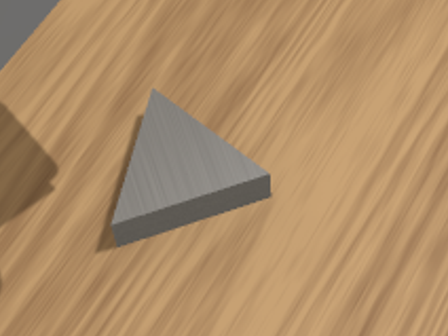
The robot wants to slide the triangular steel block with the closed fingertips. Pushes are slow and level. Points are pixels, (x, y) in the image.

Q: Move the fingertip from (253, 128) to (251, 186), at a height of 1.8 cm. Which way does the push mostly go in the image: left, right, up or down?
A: down

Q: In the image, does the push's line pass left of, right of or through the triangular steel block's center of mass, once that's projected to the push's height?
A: Right of it

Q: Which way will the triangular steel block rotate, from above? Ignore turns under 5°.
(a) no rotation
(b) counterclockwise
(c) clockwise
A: c
